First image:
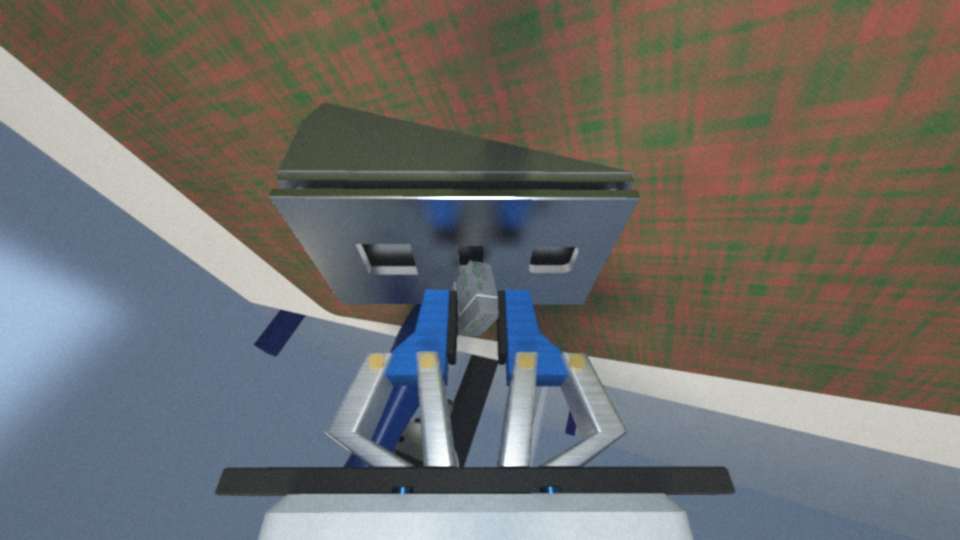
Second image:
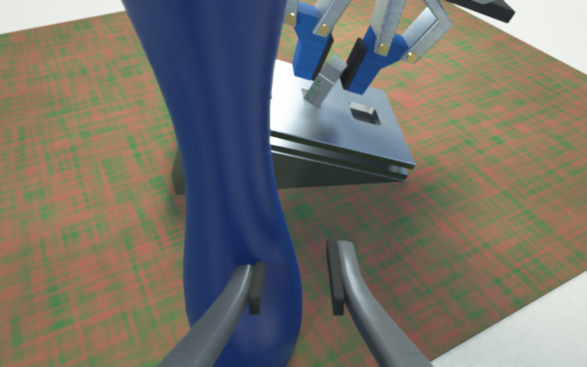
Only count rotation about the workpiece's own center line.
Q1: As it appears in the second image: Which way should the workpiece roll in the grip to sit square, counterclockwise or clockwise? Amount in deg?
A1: 27° counterclockwise
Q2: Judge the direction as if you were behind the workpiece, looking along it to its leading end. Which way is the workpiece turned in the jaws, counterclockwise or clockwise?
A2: Clockwise
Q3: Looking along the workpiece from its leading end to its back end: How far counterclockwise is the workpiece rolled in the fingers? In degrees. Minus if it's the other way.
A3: +27
